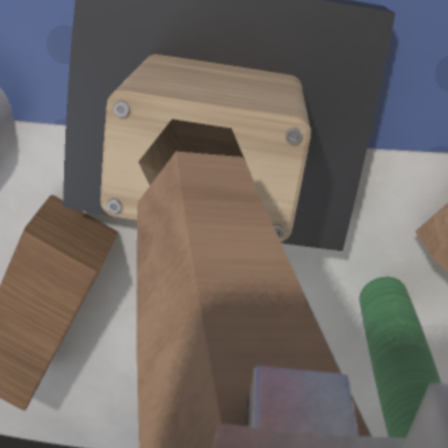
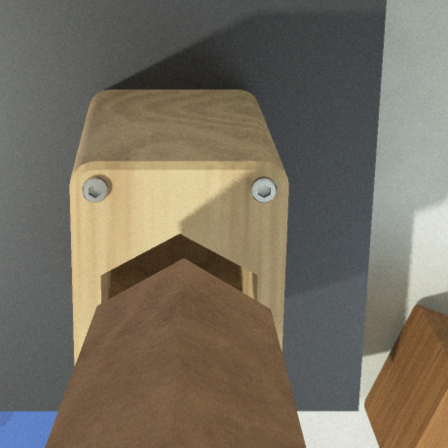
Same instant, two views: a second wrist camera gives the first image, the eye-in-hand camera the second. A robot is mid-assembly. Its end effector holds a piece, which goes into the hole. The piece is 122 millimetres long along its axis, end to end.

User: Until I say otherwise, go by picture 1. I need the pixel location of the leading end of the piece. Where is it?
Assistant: [202, 207]

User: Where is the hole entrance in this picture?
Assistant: [195, 171]

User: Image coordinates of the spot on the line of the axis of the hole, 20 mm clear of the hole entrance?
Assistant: [187, 197]

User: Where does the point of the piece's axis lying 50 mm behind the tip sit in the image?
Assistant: [225, 304]

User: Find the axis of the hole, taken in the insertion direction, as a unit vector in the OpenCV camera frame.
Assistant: [0.00, -0.27, 0.96]

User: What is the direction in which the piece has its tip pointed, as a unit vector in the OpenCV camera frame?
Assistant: [-0.20, -0.25, 0.95]

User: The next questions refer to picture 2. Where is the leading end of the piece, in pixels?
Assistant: [183, 356]

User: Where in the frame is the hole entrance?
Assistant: [178, 316]

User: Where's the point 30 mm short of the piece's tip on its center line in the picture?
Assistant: [179, 424]

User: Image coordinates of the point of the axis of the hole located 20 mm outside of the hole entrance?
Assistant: [181, 366]

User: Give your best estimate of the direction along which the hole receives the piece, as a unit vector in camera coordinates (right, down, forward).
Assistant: [0.00, -0.27, 0.96]

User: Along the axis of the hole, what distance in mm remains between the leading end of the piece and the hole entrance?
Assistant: 25 mm

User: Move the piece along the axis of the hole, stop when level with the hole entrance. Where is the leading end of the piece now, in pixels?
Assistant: [179, 294]

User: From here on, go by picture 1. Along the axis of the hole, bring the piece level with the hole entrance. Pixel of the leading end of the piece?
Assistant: [210, 174]

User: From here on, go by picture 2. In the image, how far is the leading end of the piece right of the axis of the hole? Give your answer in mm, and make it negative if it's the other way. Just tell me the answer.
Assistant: 0

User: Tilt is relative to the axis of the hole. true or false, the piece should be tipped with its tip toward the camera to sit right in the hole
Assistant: true

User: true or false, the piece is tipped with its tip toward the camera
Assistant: false

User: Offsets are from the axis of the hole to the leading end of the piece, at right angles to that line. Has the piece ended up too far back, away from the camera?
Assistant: No

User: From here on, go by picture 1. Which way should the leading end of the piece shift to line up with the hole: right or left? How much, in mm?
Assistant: Left, 5 mm

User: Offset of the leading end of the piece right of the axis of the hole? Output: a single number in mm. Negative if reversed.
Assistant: 5

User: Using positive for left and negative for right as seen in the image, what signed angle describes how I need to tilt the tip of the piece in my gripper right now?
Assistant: -11°

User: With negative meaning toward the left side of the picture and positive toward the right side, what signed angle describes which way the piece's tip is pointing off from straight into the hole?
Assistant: -11°
